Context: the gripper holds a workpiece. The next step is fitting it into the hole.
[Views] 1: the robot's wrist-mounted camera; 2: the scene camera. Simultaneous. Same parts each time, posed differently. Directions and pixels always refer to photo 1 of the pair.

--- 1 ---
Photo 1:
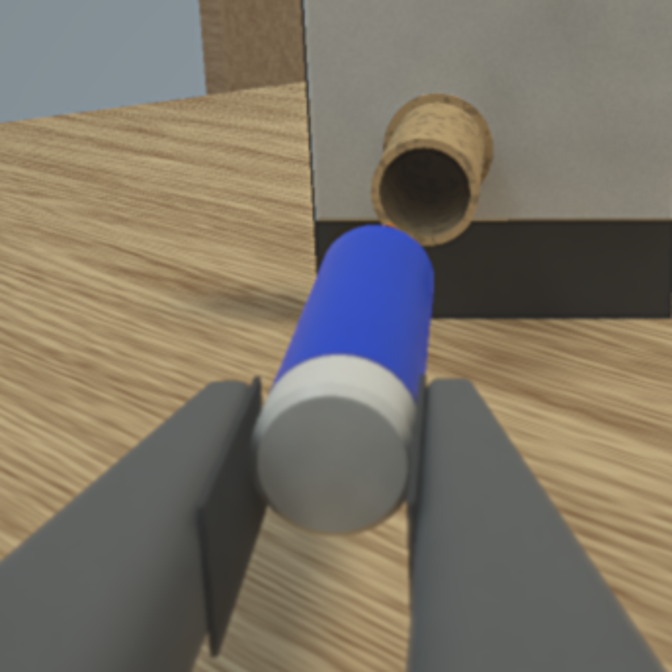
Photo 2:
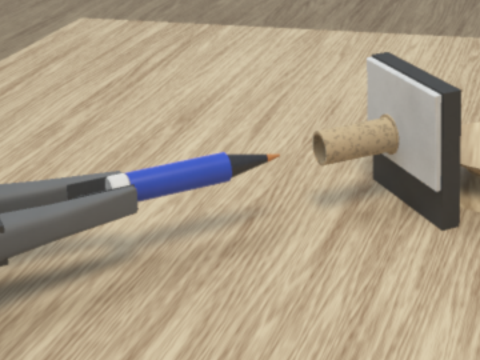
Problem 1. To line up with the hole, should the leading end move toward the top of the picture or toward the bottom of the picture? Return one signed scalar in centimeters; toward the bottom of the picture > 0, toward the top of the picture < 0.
-0.11
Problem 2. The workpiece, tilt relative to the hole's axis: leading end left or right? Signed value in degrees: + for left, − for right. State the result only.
2.0
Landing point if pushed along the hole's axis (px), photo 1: [401, 198]

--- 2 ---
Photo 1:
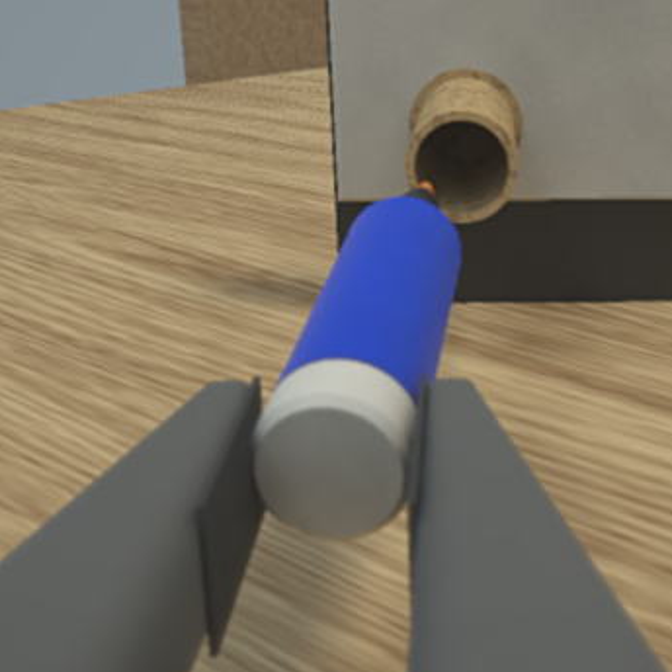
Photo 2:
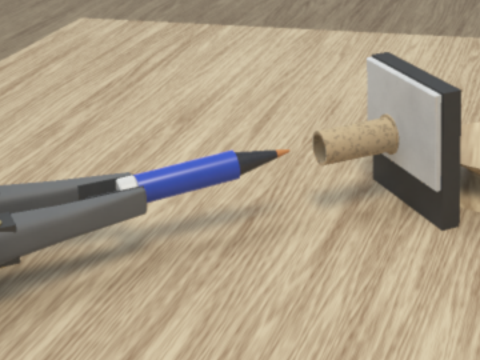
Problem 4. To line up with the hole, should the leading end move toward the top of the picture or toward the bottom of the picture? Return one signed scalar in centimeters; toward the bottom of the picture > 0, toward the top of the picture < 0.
-0.01
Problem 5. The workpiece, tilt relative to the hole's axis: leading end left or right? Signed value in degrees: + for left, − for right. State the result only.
-3.0
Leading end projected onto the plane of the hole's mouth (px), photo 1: [430, 168]

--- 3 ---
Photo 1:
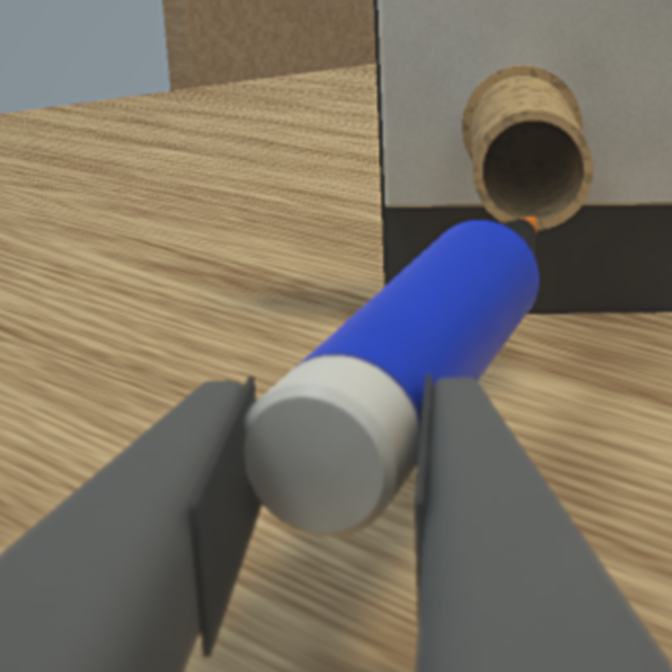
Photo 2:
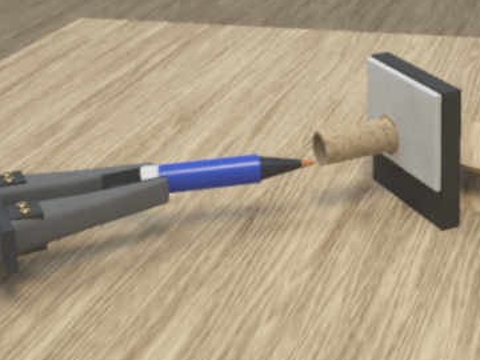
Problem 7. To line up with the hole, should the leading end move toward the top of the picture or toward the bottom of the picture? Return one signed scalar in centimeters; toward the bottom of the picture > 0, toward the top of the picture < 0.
-0.80
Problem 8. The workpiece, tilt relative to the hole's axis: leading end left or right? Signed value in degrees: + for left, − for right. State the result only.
-15.5
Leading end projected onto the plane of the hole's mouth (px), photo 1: [531, 217]

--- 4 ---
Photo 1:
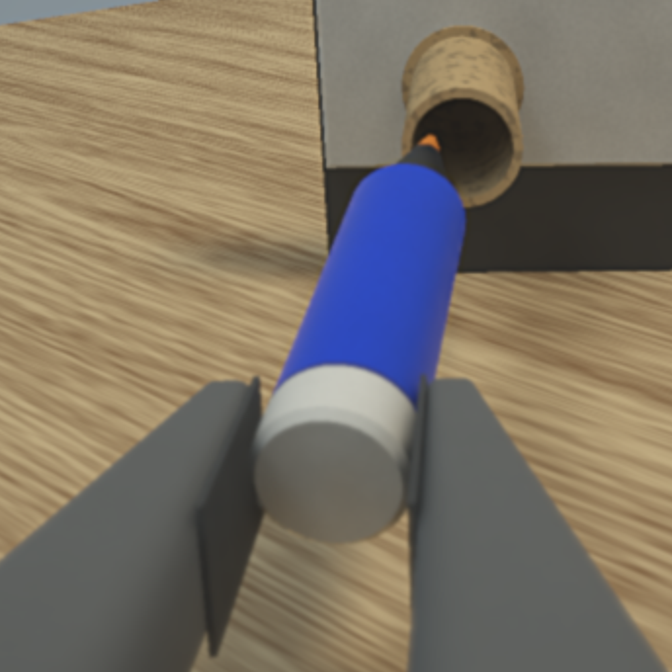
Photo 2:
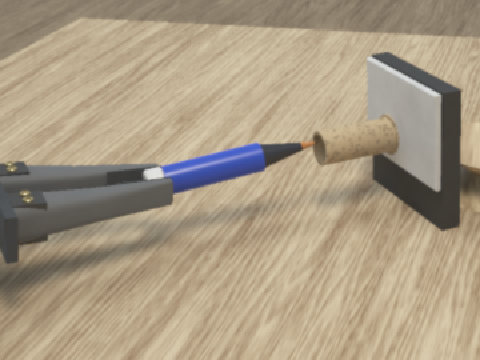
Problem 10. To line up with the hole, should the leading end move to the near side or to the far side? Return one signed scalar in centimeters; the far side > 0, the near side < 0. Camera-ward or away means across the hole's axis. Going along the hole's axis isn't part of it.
0.13
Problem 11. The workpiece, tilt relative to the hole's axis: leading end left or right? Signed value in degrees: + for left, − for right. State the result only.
-4.2
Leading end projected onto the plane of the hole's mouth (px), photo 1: [430, 139]

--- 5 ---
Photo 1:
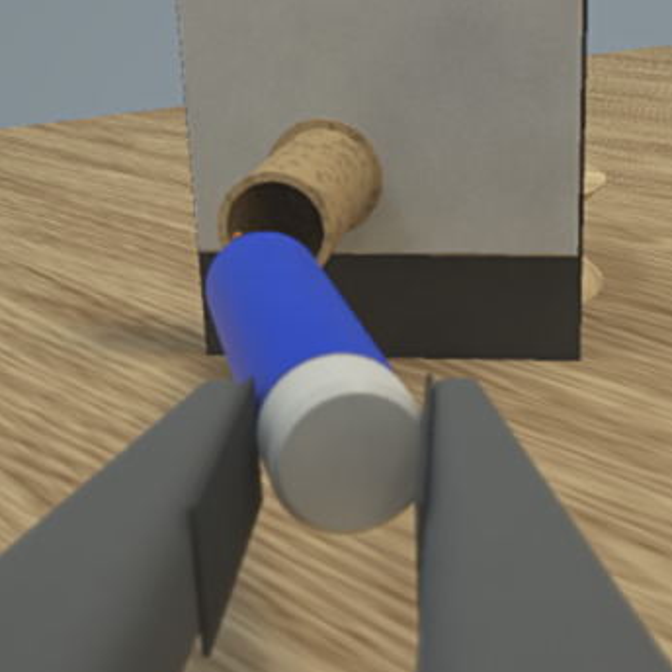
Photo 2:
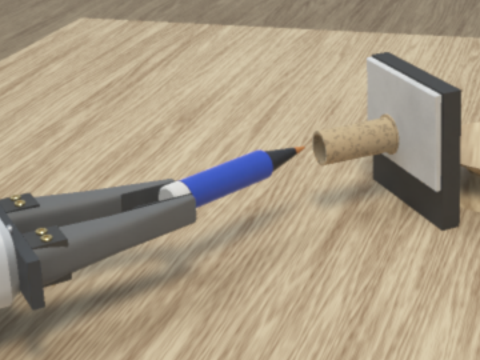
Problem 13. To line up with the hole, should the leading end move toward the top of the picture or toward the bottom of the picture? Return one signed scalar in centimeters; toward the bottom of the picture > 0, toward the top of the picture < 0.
0.05
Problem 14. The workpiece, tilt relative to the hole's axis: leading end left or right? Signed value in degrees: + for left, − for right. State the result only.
20.9
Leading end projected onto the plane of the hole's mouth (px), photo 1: [249, 226]
